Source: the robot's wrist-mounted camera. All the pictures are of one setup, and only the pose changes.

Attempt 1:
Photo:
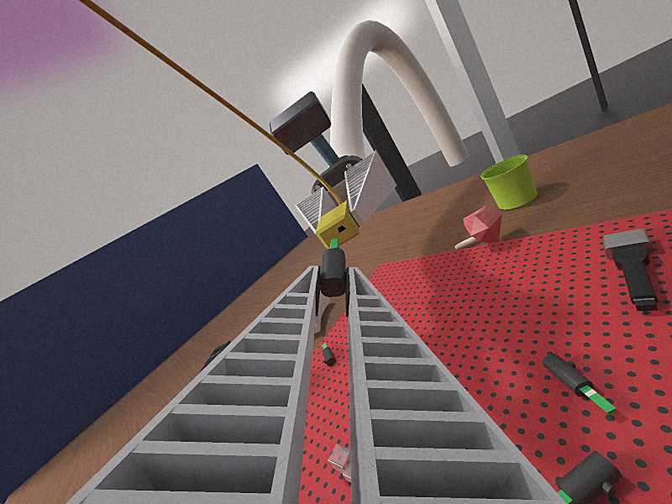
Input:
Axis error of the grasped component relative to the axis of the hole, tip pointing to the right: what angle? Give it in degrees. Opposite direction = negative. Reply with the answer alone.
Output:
-4
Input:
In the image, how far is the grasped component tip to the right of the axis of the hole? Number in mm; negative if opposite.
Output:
-2.4
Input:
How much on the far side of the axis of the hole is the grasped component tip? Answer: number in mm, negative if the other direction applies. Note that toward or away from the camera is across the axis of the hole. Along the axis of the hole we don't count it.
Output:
-2.6
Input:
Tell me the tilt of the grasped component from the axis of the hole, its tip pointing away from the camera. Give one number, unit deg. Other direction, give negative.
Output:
-5
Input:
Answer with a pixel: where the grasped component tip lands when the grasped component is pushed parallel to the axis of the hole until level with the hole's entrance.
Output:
[337, 223]
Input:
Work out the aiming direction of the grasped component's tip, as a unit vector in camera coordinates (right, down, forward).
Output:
[0.01, -0.50, 0.87]
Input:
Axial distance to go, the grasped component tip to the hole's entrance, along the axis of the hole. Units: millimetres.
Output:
25.5 mm

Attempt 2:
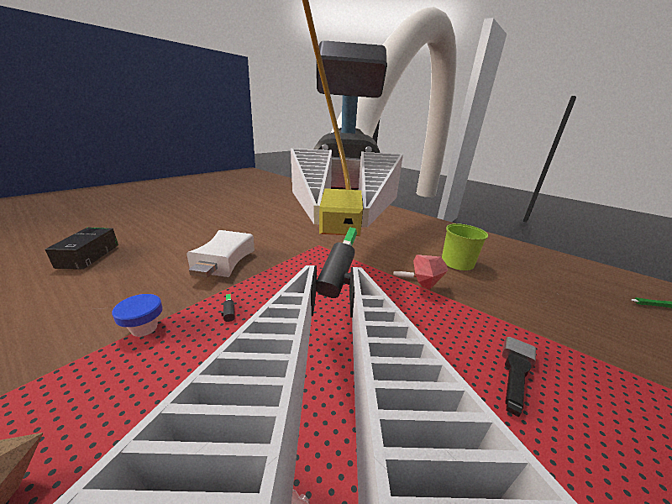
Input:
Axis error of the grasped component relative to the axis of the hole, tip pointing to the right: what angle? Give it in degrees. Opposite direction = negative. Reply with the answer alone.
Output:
+15
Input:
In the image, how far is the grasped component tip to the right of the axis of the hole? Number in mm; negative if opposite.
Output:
+2.2
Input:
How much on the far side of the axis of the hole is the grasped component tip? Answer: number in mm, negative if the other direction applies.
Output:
+0.3
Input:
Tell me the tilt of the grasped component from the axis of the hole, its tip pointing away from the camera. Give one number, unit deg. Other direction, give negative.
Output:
-14
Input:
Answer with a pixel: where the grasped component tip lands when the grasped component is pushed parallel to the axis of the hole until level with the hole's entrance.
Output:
[352, 221]
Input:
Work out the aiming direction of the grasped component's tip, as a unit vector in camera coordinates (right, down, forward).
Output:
[0.30, -0.67, 0.68]
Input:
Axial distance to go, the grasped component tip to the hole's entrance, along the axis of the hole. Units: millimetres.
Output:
9.0 mm

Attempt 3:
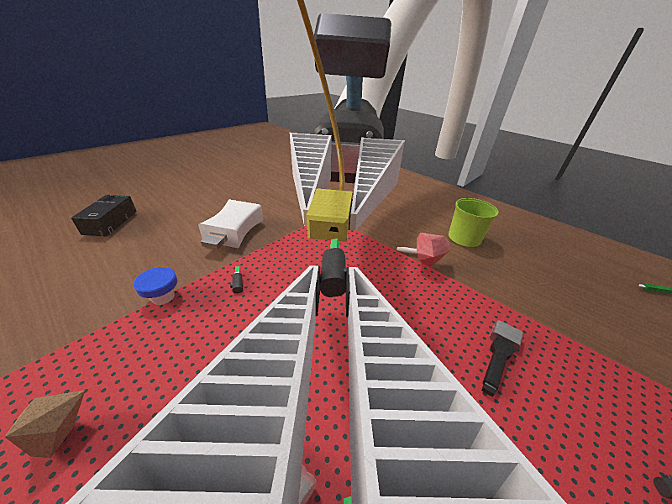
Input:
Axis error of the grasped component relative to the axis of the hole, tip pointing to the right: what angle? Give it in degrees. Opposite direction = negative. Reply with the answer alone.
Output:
-4
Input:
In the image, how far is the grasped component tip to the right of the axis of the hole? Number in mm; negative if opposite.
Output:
+1.6
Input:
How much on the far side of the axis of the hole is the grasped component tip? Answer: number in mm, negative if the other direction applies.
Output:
-0.7
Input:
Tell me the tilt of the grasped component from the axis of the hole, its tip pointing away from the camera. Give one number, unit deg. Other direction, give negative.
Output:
+11
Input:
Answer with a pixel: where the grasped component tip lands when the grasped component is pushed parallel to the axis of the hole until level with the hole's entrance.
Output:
[337, 228]
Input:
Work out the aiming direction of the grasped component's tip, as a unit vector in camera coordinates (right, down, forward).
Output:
[0.01, -0.50, 0.87]
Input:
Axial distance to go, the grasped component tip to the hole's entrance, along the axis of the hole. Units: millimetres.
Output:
10.2 mm
